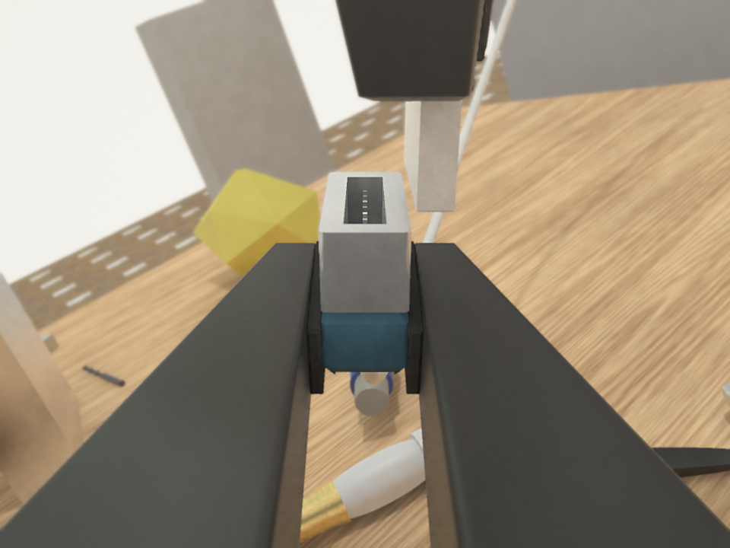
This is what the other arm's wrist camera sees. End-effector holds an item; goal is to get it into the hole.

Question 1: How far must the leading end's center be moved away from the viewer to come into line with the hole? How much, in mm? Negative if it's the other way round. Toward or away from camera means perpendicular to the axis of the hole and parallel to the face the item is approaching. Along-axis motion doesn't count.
-0.8
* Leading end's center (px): (426, 184)
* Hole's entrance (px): (365, 198)
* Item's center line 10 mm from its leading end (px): (429, 122)

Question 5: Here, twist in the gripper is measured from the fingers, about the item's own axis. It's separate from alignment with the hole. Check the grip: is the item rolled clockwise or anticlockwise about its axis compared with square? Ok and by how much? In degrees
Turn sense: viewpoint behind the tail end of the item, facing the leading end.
Anticlockwise, 14°
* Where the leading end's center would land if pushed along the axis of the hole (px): (426, 197)

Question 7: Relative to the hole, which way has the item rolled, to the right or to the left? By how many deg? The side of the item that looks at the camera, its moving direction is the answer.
Right, 1°

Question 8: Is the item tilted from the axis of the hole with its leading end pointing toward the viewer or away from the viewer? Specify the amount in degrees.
Away, 3°

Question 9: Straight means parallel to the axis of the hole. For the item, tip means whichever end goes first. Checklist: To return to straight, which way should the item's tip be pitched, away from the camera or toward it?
The tip should be pitched 3° toward the camera.
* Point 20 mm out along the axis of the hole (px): (365, 68)

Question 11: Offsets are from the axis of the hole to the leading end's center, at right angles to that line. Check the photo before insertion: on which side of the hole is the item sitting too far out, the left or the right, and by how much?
The right, 9.8 mm
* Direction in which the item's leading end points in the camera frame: [0.00, 0.89, 0.46]
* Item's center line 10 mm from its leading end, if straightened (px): (428, 121)
